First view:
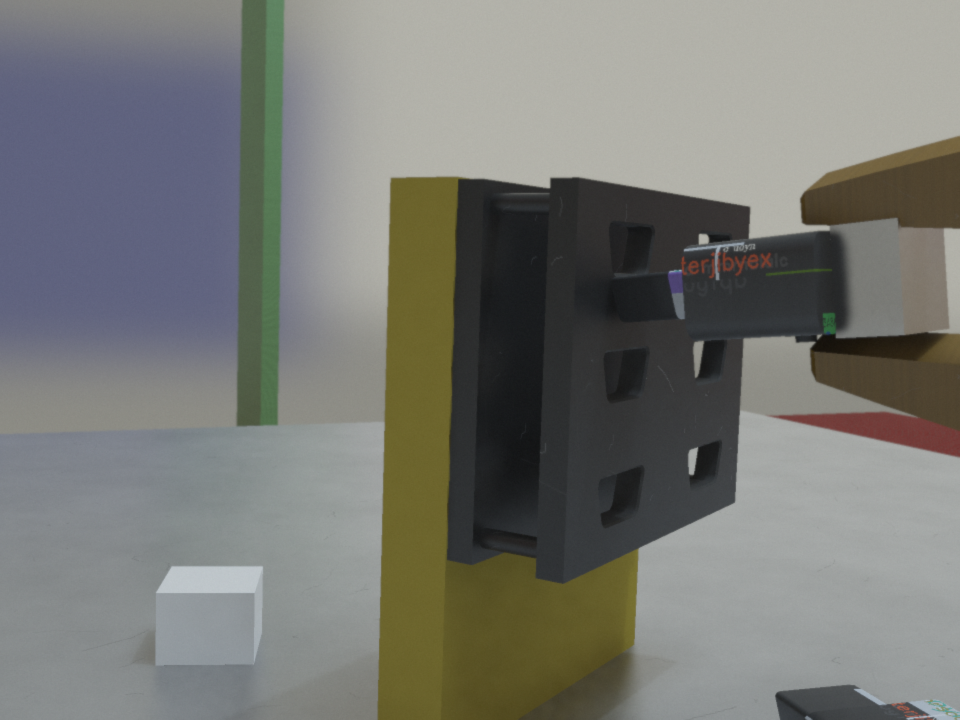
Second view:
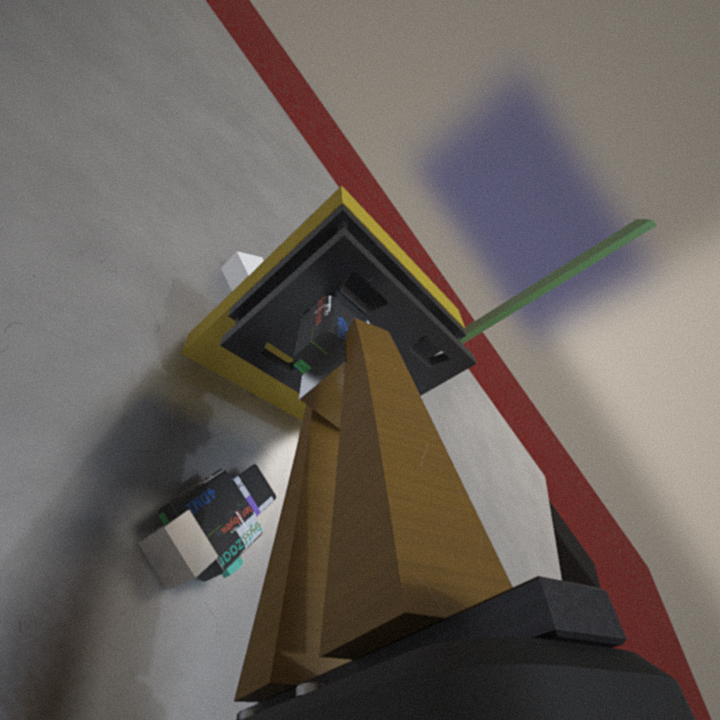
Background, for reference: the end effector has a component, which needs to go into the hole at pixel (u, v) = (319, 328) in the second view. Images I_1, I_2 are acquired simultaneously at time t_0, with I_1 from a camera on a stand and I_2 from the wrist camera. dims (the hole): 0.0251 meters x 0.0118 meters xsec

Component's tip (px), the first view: [639, 299]
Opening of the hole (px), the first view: [626, 374]
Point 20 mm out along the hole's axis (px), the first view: [704, 381]
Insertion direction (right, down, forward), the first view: [-0.84, -0.07, 0.54]
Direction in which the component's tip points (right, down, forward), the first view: [-0.75, 0.03, 0.66]
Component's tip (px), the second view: [345, 311]
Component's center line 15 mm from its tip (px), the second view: [346, 326]
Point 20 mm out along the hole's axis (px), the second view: [318, 355]
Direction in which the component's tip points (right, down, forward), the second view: [-0.04, -0.56, 0.83]
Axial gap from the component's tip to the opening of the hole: 2.3 mm
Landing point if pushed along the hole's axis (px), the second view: [345, 308]
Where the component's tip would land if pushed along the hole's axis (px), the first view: [630, 298]
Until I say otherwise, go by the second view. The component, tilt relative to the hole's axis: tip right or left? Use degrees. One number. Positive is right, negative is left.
1
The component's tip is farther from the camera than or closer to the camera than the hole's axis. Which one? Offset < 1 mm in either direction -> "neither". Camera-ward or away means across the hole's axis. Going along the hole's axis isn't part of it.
Closer
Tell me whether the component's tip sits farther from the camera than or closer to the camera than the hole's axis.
Closer
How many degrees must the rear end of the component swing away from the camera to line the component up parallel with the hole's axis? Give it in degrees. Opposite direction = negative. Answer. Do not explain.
11
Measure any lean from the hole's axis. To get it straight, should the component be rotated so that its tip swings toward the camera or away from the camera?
Toward the camera
